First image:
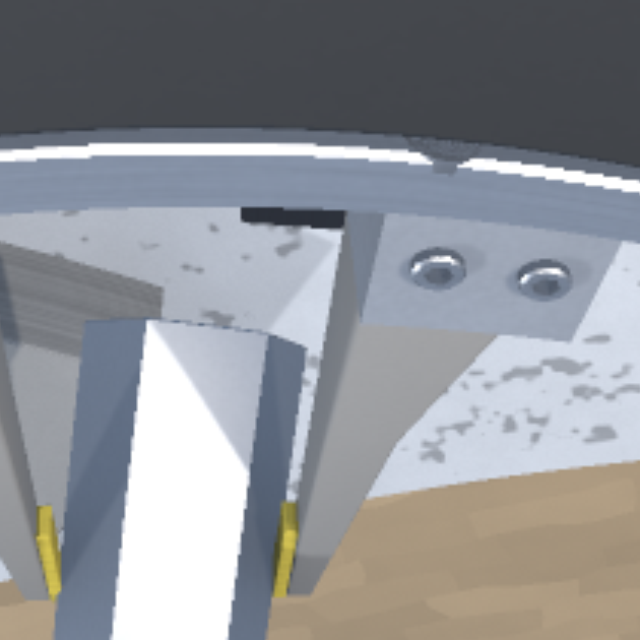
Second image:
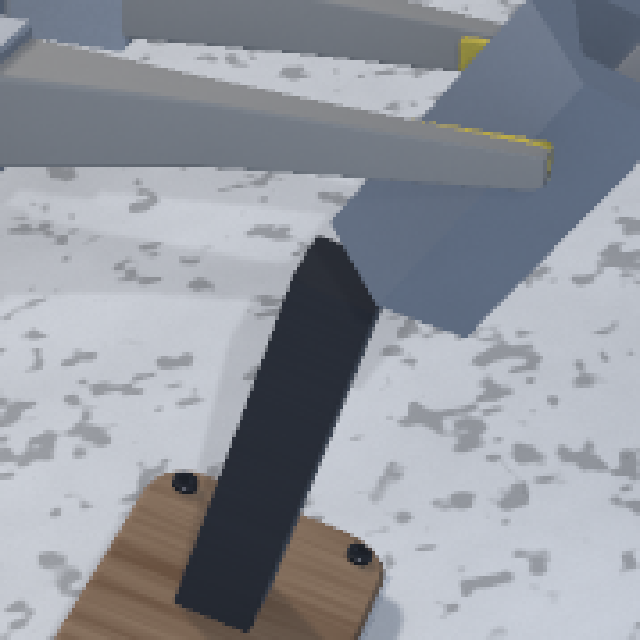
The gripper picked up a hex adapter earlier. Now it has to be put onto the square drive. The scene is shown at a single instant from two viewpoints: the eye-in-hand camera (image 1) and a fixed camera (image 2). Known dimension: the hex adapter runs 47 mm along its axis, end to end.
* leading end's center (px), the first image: (197, 331)
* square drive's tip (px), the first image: (296, 203)
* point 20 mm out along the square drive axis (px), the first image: (290, 348)
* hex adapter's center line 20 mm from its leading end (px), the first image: (178, 484)
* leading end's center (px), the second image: (416, 257)
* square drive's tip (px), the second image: (345, 273)
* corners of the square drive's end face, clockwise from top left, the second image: (317, 233), (398, 268), (374, 314), (290, 278)
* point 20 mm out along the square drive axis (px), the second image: (387, 163)
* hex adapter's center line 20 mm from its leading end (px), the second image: (499, 168)
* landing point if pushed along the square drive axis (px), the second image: (384, 338)
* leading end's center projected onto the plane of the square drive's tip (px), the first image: (203, 229)
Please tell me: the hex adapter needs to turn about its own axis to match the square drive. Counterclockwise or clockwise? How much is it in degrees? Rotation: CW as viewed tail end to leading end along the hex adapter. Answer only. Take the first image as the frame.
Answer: 22.8° clockwise
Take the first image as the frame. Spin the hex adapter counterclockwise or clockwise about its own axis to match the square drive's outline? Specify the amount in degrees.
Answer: 22.8° clockwise
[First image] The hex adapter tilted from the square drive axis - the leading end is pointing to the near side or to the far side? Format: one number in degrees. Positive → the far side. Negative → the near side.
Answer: -16.6
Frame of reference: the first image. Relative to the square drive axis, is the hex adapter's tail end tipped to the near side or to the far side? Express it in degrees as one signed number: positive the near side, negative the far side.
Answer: -16.6
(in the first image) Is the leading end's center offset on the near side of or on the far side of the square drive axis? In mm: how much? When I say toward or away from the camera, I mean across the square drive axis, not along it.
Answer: 8.8 mm to the far side
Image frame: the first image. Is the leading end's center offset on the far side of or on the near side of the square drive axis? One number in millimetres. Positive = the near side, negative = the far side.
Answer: -8.8
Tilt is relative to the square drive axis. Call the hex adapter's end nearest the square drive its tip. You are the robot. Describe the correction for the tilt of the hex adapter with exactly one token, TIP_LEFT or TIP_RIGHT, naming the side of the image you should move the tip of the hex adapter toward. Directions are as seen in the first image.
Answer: TIP_LEFT
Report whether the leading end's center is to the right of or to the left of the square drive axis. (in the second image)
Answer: right
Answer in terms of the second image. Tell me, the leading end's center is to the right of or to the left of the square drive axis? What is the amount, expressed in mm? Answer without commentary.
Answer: 8.3 mm right
